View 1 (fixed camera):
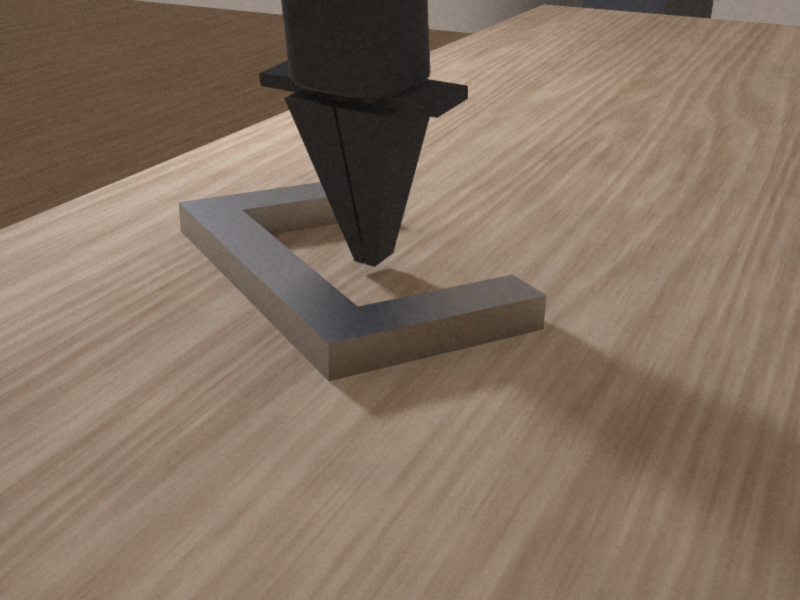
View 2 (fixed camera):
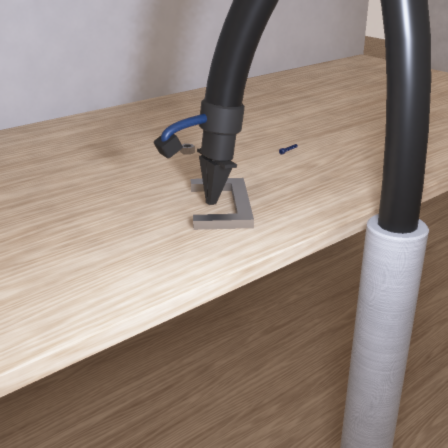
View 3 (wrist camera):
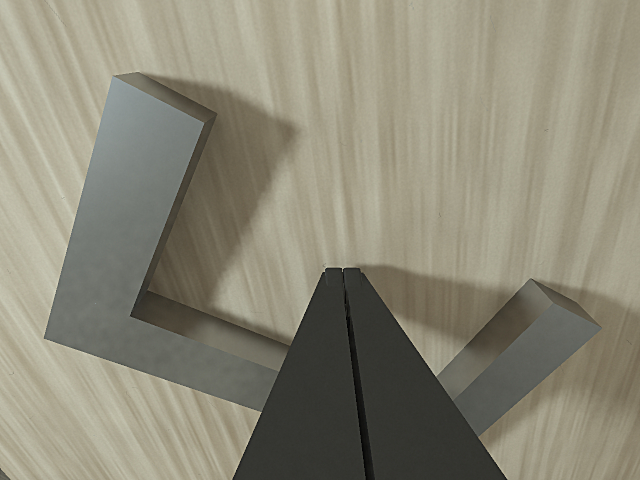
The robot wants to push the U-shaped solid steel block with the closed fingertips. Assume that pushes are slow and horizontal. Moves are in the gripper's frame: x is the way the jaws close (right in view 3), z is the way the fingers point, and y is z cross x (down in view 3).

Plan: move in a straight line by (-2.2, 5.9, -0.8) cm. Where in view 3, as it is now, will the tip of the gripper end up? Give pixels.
(283, 401)

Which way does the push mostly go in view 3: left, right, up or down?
down

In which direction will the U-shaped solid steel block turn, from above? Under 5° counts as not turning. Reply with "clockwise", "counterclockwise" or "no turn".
no turn
